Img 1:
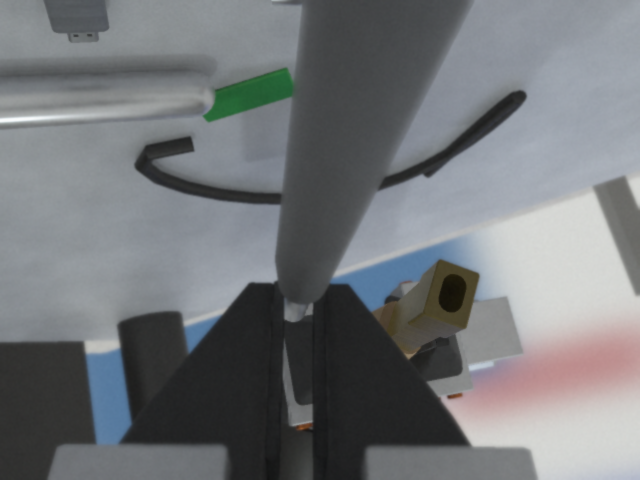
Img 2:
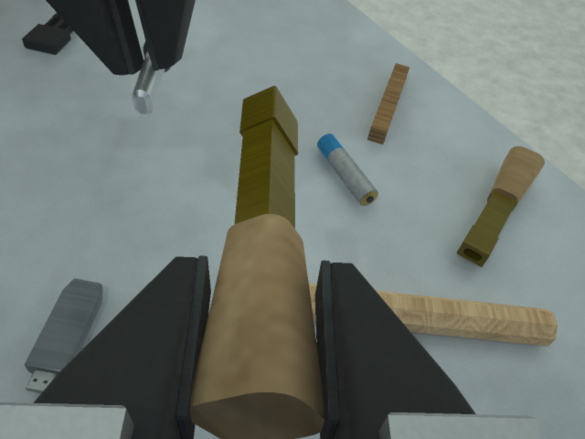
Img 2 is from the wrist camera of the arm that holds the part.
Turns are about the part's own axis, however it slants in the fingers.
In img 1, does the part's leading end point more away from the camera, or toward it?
Toward

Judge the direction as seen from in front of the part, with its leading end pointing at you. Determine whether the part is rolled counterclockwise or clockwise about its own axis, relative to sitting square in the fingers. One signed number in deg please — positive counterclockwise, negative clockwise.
-30

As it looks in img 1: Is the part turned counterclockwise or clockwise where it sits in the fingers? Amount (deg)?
Clockwise, 30°

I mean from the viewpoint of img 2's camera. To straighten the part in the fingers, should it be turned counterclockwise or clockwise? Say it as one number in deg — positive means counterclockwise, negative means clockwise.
-30
